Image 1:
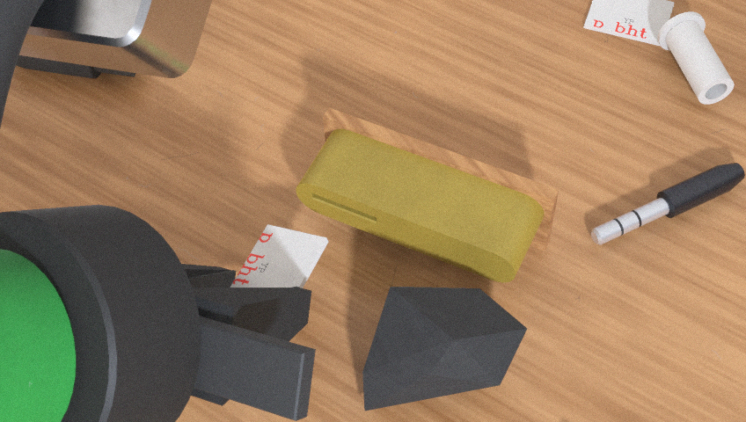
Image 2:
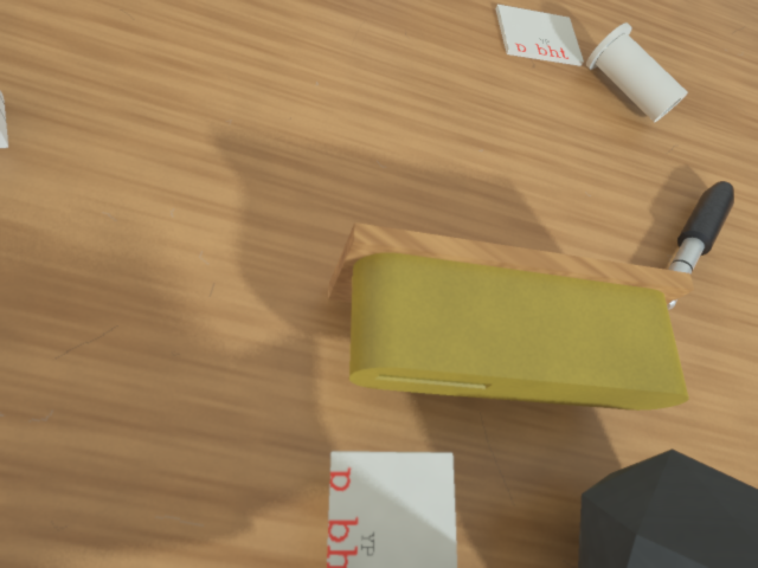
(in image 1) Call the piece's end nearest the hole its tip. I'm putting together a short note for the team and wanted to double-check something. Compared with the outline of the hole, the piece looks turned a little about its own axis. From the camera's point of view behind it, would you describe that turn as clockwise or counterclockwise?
Counterclockwise
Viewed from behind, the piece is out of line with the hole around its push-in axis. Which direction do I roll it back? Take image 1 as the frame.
Clockwise
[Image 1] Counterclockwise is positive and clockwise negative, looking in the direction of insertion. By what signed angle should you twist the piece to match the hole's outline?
-15°
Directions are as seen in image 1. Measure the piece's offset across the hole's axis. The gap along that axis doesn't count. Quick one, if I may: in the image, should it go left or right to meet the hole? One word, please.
right
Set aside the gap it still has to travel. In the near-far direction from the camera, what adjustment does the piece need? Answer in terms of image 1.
Move it nearer the camera.
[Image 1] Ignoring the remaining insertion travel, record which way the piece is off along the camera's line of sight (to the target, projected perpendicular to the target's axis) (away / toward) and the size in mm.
Away, 3.7 mm
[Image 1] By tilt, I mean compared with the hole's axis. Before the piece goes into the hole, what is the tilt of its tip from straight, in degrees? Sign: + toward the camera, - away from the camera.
+2°
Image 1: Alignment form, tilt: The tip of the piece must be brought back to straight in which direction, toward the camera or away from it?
The tip must be brought back 2° away from the camera.
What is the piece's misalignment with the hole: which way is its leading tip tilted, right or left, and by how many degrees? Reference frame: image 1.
Left, 2 degrees
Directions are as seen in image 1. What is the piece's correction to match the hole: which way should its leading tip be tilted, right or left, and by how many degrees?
Right, 2 degrees
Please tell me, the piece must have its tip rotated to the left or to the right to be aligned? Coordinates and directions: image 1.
To the right.
